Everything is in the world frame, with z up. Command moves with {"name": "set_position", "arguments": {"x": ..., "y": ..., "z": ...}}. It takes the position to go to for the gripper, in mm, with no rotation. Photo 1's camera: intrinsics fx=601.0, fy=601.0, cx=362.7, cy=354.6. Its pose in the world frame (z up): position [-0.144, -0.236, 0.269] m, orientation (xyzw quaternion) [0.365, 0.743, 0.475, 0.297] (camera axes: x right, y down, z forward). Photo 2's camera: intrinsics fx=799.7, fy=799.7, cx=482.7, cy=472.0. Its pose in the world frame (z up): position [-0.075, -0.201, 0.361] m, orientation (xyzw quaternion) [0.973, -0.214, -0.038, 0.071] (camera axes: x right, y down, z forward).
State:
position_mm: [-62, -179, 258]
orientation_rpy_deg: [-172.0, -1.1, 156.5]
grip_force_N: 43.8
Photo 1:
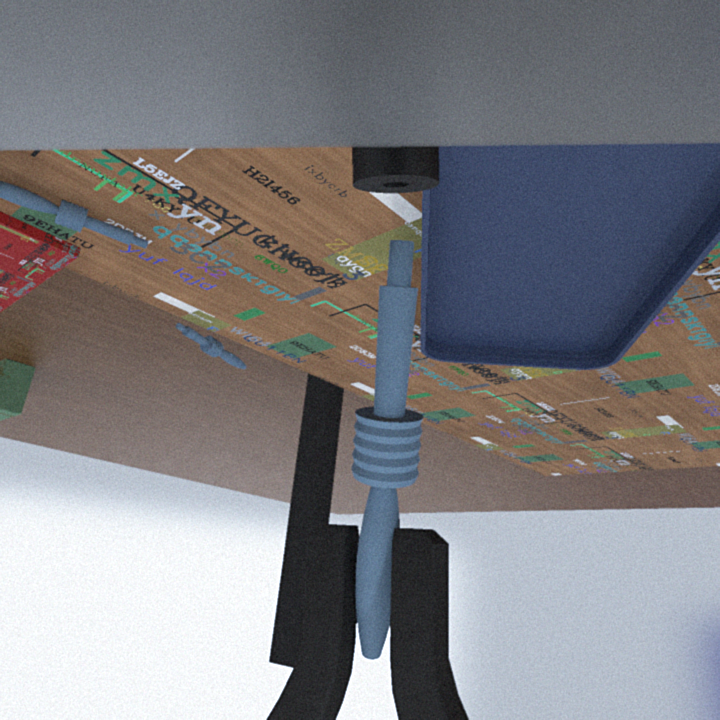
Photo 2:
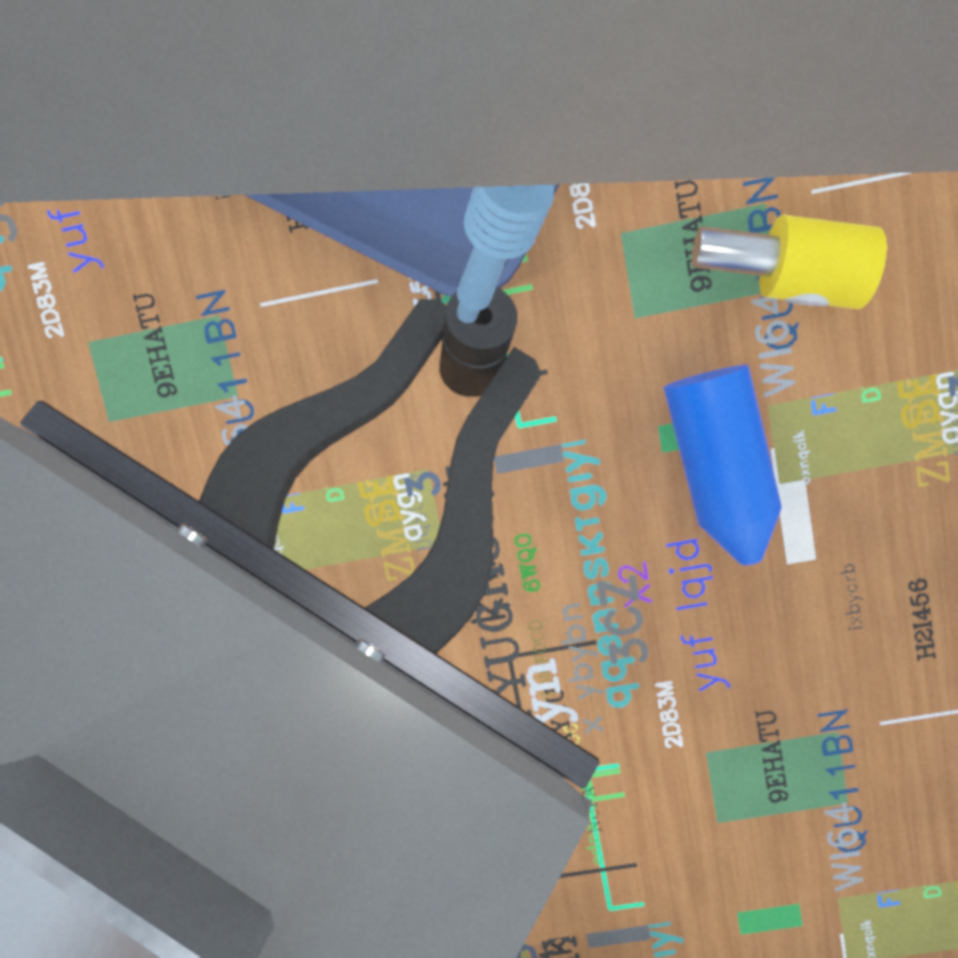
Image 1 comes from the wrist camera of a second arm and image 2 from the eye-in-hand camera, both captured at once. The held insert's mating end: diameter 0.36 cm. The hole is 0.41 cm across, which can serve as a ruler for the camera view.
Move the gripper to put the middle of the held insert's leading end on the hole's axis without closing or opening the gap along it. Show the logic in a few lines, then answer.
Now at [-62, -179, 258]
Move by [5, 2, -3]
x: -62 + 5 = -57
y: -179 + 2 = -177
z: 258 - 3 = 255
Answer: {"name": "set_position", "arguments": {"x": -57, "y": -177, "z": 255}}
